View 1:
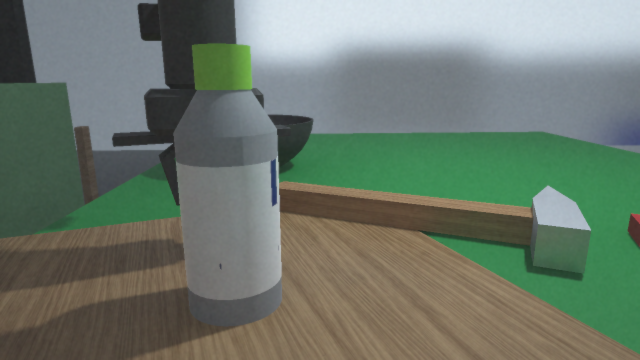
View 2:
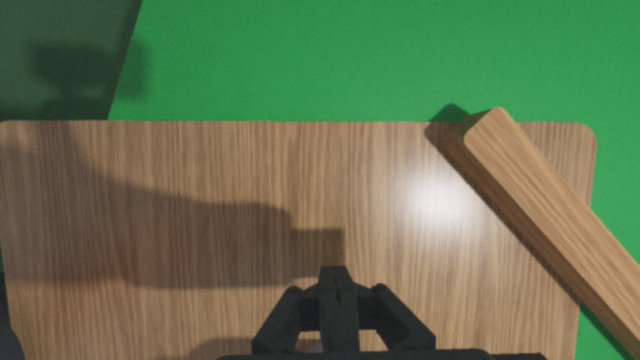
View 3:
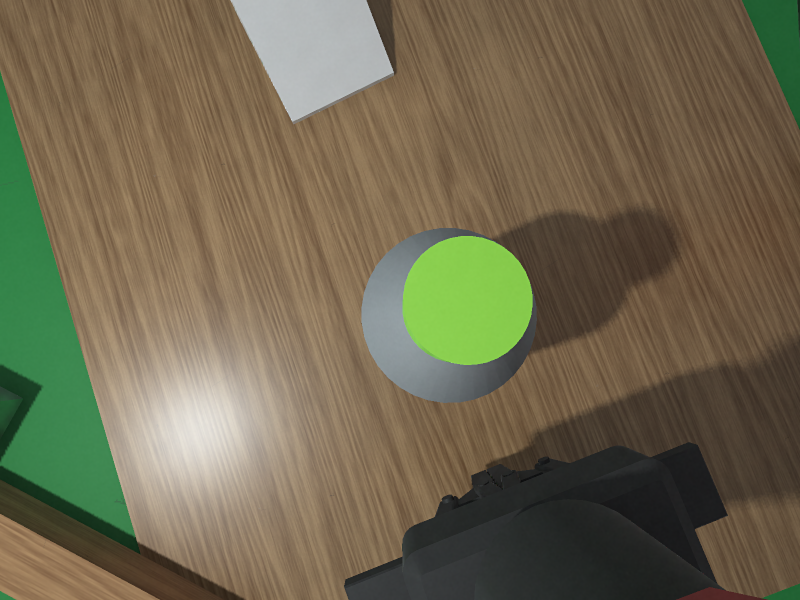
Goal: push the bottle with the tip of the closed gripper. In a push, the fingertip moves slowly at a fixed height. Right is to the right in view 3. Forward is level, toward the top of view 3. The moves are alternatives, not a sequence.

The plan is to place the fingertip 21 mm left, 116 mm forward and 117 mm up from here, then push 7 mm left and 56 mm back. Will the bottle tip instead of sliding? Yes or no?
Yes

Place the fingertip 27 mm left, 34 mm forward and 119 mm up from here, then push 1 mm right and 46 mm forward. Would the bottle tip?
Yes.

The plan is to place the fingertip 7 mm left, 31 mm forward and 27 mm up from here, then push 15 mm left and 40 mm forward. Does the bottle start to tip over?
No

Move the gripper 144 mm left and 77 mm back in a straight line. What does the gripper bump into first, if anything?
The hammer
